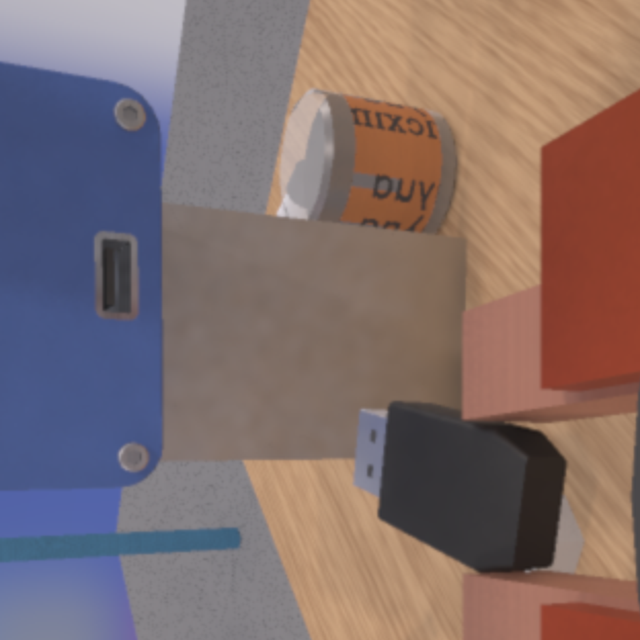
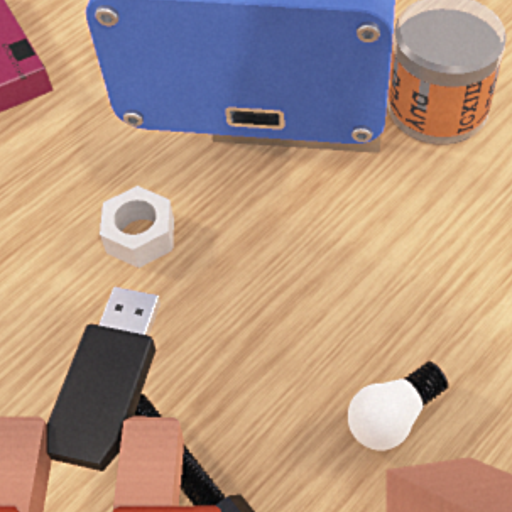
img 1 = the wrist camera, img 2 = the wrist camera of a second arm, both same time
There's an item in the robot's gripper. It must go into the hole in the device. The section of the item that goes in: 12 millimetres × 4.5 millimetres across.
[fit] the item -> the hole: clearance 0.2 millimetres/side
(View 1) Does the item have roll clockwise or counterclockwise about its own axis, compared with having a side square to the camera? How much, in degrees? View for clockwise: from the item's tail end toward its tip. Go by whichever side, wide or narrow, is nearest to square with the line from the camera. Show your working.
Across its tip, its midline runs from (365, 485) to (372, 409)
Square to the camera, that would run from (355, 483) to (382, 411)
So it's rolled about 18° counterclockwise
Answer: counterclockwise, 18 degrees
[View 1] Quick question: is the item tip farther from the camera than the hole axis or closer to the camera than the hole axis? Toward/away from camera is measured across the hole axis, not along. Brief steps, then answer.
View 1: tip at (368, 447), hole at (116, 276)
View 2: tip at (137, 294), hole at (255, 118)
Let g be the gap along the axis, d the offset away from view 1's camera, and s the offset downward in view 1
s ≈ 32.9 mm
In view 1 it looks 15.2 mm out along the axis: 0.21 g + 0.86 d - 0.45 s = 15.2
In view 2 it looks 49.9 mm out along the axis: 0.76 g + 0.61 d + 0.22 s = 49.9
Solving: g = 35.0 mm, d = 26.3 mm
Answer: farther
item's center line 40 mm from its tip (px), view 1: (515, 504)
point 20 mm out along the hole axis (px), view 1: (140, 260)
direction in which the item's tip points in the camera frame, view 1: [-0.45, -0.21, 0.86]
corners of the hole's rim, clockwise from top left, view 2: (229, 110), (279, 113), (280, 126), (231, 122)
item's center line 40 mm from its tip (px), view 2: (82, 442)
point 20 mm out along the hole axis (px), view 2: (244, 182)
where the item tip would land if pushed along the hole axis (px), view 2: (162, 185)
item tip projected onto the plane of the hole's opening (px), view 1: (290, 438)
